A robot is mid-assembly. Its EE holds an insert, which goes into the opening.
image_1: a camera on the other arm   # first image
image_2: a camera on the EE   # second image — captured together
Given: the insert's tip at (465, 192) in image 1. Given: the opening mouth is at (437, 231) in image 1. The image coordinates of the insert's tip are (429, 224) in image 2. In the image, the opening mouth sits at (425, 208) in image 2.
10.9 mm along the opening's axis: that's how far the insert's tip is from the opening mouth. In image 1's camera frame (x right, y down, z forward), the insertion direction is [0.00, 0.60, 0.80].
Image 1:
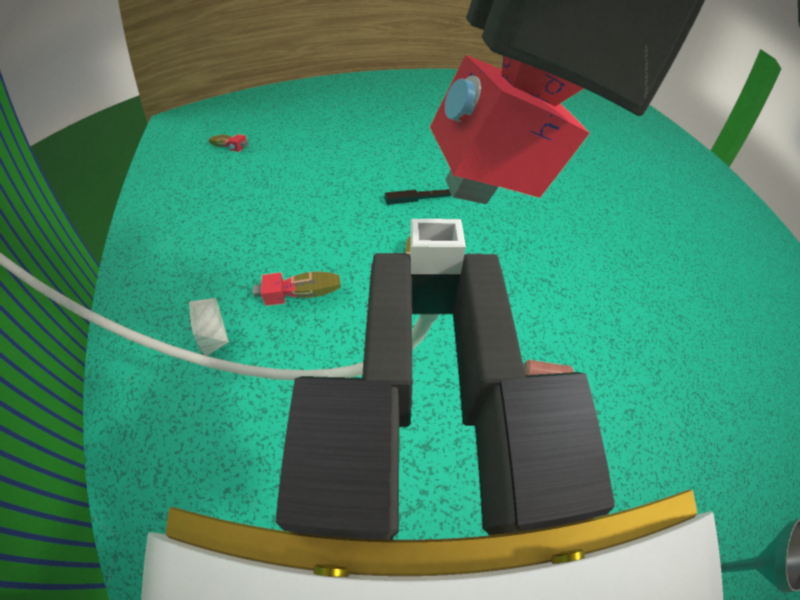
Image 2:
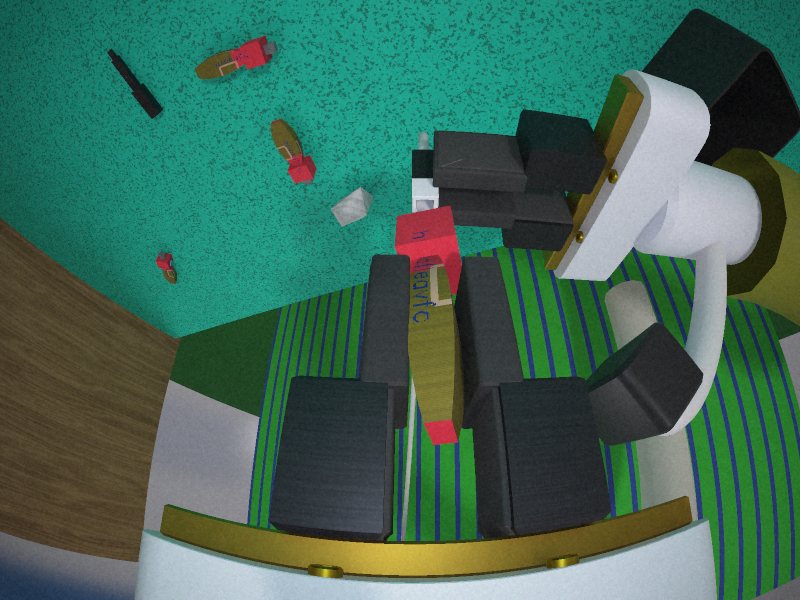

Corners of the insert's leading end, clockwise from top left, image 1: (444, 180), (477, 187), (486, 205), (452, 198)
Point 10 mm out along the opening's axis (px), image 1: (440, 192)
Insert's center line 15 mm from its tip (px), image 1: (505, 128)
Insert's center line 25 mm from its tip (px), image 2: (432, 275)
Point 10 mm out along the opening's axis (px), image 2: (425, 231)
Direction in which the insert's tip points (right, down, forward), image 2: [0.02, -0.67, 0.74]
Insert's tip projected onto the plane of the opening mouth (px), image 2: (428, 198)
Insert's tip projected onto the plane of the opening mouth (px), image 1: (459, 234)
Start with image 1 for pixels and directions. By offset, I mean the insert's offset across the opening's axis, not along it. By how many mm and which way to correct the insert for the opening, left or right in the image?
5 mm left
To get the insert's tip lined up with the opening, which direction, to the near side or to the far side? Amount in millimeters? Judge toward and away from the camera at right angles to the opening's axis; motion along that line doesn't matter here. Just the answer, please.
0 mm
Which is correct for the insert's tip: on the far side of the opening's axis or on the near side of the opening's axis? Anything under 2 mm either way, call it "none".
none
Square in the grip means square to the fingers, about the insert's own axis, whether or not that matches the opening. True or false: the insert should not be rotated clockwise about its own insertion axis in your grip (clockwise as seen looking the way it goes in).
False
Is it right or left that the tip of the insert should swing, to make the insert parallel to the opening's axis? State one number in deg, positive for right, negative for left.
+20
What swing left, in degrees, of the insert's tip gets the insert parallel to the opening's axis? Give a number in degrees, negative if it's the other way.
-20
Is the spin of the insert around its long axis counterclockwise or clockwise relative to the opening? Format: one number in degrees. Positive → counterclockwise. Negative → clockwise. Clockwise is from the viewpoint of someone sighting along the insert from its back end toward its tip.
+12
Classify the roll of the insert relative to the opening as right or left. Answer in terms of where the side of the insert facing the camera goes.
Right
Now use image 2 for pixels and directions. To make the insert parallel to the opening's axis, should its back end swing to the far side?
Yes
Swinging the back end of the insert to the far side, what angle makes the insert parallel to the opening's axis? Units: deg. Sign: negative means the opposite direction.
+21
